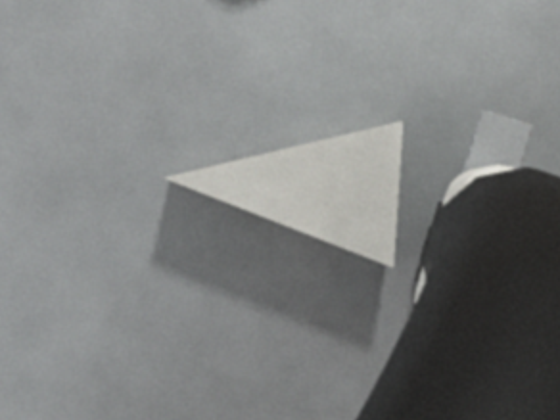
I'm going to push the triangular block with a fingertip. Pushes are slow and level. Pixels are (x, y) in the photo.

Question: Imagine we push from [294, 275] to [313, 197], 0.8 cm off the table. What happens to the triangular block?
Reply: It slides along with almost no turn.

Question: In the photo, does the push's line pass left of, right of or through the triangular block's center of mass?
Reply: Through it

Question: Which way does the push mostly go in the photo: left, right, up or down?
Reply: up
